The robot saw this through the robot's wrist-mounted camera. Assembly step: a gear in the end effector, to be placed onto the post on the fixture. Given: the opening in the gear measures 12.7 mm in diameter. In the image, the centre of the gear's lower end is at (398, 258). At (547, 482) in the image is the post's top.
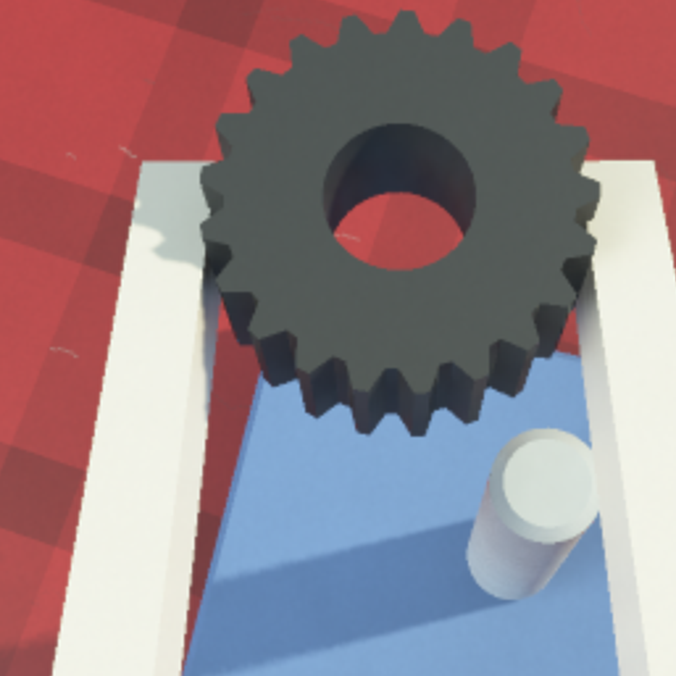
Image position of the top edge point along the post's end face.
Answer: (546, 439)
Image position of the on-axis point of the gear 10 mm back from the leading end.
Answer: (398, 227)
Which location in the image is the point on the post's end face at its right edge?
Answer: (591, 482)
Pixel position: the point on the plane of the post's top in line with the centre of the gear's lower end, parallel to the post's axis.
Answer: (397, 275)
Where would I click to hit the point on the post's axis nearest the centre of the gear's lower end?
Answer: (553, 472)
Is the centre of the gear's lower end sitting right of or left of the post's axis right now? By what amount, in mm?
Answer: 13.5 mm left
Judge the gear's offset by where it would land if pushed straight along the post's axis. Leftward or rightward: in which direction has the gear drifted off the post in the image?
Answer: Leftward
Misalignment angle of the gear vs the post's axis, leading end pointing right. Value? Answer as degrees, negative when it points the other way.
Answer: 0.0
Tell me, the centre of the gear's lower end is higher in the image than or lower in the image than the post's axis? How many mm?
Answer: 19.7 mm higher
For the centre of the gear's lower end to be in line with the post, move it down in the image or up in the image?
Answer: Down
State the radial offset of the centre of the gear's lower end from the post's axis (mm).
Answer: 23.9
